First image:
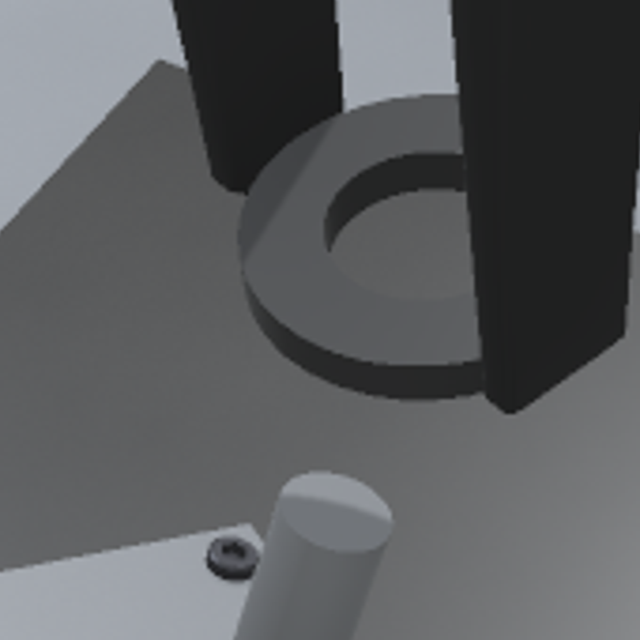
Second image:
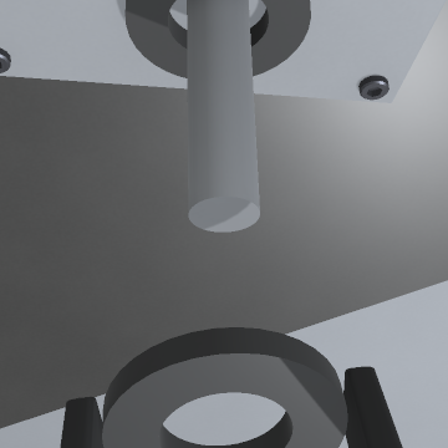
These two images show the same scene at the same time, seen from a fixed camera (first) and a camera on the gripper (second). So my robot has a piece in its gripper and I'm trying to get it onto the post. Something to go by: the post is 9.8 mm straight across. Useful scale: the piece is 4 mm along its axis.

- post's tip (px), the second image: [224, 215]
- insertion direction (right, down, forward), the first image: [-0.25, 0.74, 0.62]
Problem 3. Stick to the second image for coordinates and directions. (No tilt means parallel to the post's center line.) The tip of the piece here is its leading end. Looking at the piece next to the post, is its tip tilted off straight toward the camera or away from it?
Its tip is tilted off away from the camera.
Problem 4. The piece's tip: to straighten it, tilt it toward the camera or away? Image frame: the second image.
Toward, by 21°.
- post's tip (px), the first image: [336, 511]
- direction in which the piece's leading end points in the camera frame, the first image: [0.08, 0.64, 0.77]
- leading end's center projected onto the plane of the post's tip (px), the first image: [342, 518]
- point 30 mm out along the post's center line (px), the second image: [230, 432]
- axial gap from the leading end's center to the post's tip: 26.9 mm
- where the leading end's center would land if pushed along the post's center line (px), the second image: [218, 215]
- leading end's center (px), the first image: [430, 261]
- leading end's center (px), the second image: [223, 407]
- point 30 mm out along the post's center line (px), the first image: [434, 223]
